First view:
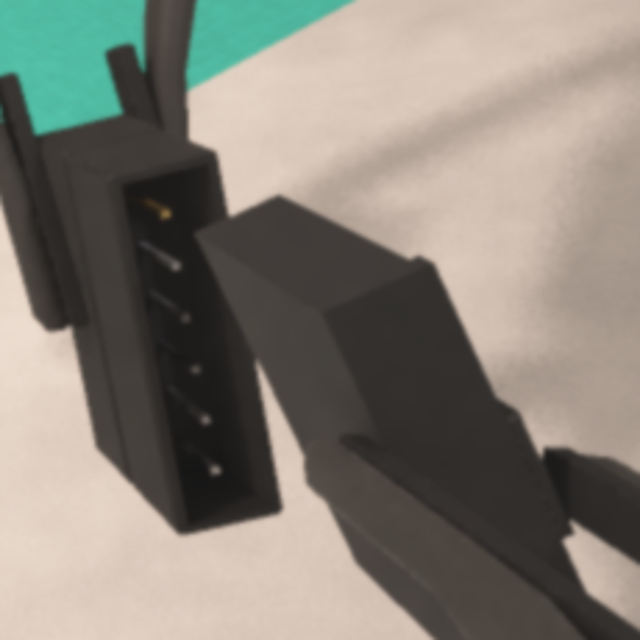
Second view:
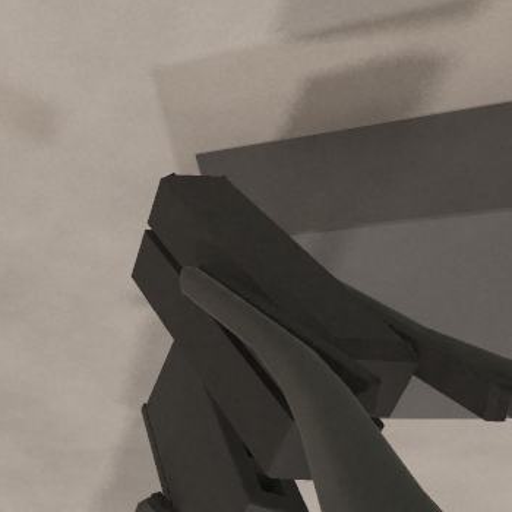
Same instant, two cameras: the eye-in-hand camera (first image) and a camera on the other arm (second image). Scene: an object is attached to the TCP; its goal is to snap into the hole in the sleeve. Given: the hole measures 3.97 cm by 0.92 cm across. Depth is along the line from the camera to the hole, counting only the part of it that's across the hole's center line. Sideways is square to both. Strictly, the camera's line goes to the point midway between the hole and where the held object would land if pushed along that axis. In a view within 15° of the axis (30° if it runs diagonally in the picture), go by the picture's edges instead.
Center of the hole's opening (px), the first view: (197, 349)
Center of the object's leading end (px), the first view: (317, 382)
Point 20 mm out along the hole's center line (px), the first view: (302, 425)
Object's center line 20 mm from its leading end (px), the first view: (441, 476)
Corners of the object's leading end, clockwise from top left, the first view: (193, 231), (277, 192), (437, 529), (354, 563)
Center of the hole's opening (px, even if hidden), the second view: (222, 362)
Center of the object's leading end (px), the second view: (237, 406)
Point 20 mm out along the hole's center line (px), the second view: (188, 446)
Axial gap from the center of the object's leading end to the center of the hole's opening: 10.9 mm
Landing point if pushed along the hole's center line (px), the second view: (257, 359)
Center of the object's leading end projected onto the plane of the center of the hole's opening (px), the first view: (258, 343)
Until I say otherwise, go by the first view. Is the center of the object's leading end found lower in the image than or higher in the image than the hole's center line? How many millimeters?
Higher, 4.1 mm
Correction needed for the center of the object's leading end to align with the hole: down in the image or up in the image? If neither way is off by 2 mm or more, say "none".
Down
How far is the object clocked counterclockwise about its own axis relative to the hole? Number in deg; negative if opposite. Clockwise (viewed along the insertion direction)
13.8
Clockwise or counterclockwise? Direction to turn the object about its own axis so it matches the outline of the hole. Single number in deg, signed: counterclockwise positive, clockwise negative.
-13.8
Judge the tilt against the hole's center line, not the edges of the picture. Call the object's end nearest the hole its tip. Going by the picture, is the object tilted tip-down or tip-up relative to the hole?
tip-up
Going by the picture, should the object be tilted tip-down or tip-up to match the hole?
tip-down
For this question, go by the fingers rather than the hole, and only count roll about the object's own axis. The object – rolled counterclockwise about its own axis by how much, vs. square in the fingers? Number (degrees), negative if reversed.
31.2
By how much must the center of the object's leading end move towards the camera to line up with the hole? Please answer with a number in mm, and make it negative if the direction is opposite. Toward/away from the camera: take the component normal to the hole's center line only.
4.9
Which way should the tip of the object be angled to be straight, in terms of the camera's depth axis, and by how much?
Toward the camera, 2.0°
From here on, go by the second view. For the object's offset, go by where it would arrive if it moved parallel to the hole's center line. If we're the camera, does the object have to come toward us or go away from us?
toward us
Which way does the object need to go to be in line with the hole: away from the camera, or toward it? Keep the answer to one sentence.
It needs to go toward the camera.
